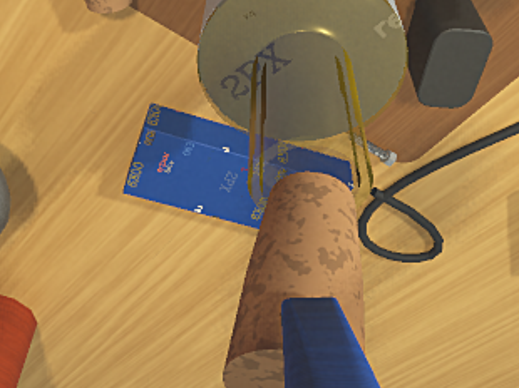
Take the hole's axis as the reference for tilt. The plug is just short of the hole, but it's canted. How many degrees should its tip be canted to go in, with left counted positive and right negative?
+7°
